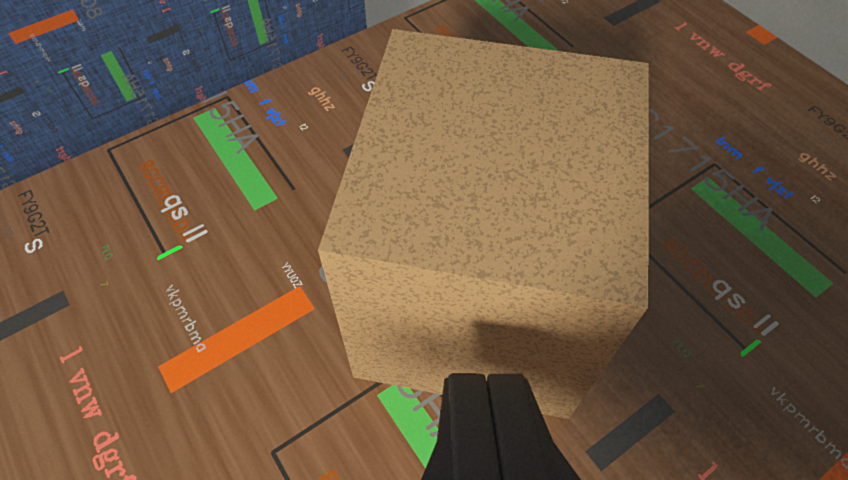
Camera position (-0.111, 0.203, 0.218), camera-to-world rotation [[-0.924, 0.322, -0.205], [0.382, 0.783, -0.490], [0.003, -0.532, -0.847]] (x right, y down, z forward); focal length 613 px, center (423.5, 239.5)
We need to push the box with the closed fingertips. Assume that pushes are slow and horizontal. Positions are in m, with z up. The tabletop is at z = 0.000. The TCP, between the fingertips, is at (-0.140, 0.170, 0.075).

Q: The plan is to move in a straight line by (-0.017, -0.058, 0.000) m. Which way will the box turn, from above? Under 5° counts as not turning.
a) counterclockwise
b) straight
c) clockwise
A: c

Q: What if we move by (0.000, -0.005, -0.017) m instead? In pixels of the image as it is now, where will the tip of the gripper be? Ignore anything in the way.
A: (470, 417)

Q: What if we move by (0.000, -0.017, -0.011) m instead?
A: (453, 370)

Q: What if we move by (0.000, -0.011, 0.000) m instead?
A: (463, 373)

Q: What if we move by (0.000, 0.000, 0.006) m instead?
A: (486, 410)

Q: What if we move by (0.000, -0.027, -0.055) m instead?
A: (434, 389)

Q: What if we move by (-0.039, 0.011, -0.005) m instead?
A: (644, 405)

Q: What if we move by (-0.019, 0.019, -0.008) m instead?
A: (588, 470)
